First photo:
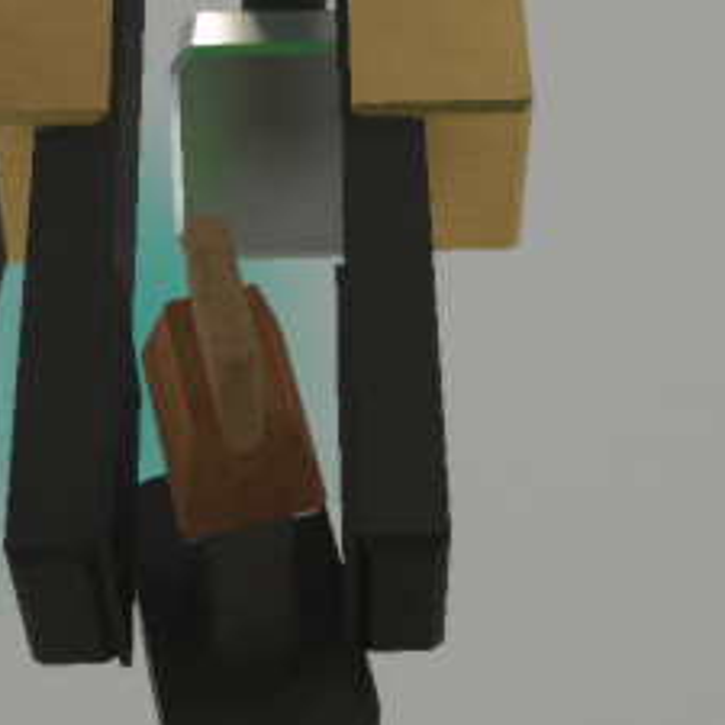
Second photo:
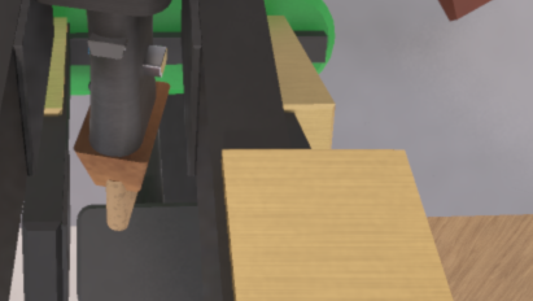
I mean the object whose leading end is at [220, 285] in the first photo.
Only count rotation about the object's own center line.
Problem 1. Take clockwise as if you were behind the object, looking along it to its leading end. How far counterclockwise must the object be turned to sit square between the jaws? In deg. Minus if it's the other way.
12
